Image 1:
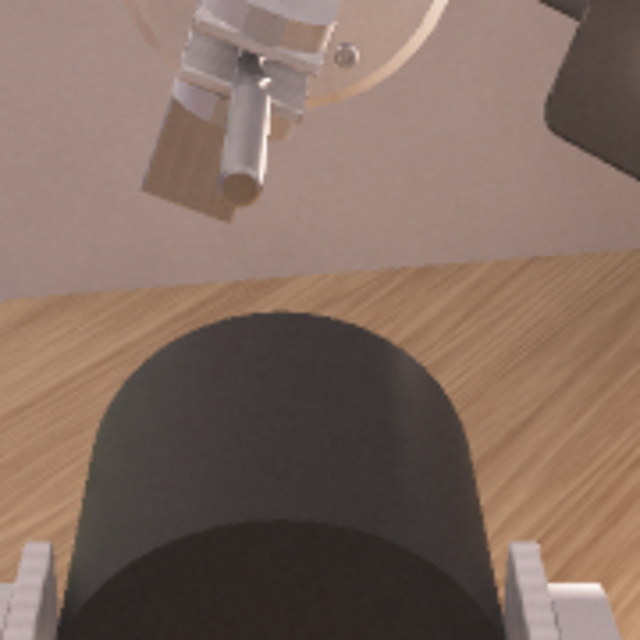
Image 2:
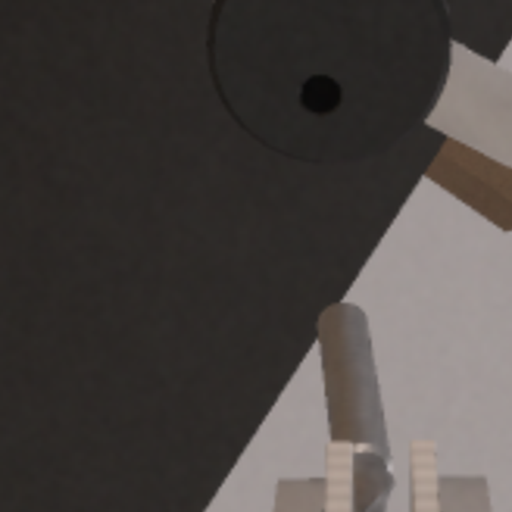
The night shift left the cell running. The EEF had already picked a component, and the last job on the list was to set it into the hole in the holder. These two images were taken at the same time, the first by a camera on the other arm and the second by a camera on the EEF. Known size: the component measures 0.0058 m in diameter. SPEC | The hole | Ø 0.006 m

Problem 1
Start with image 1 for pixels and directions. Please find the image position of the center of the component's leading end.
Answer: [240, 188]
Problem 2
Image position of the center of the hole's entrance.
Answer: [213, 473]
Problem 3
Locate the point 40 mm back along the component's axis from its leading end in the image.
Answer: [253, 71]
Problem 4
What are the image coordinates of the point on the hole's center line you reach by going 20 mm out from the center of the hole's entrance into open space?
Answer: [219, 379]
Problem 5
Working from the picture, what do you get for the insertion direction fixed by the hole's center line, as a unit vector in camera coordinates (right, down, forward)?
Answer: [0.00, 0.53, -0.85]
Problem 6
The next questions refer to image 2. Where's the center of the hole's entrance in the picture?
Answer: [320, 95]
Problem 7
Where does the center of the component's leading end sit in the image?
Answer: [342, 321]
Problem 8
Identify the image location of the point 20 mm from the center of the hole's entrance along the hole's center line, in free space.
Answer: [316, 150]
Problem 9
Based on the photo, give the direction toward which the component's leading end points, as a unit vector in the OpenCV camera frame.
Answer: [-0.08, -0.57, 0.82]
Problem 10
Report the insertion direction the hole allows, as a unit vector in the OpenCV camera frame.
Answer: [0.01, -0.57, 0.82]
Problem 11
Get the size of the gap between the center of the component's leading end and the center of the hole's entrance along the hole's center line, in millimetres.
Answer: 67 mm
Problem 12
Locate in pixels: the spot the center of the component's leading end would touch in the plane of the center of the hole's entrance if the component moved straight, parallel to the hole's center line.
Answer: [347, 96]
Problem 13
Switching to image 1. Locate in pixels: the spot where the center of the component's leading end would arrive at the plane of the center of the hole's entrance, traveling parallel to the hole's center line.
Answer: [225, 437]
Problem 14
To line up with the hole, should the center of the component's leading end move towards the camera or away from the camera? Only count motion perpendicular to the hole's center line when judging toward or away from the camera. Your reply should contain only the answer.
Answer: Away
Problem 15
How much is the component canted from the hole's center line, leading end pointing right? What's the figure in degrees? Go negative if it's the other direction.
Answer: -1
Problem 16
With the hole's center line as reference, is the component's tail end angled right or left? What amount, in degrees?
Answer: Right, 1°
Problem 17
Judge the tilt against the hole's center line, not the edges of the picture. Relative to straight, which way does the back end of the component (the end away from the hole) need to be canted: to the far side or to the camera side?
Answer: Far side
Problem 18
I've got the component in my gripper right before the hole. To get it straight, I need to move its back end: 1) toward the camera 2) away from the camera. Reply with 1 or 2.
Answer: 2
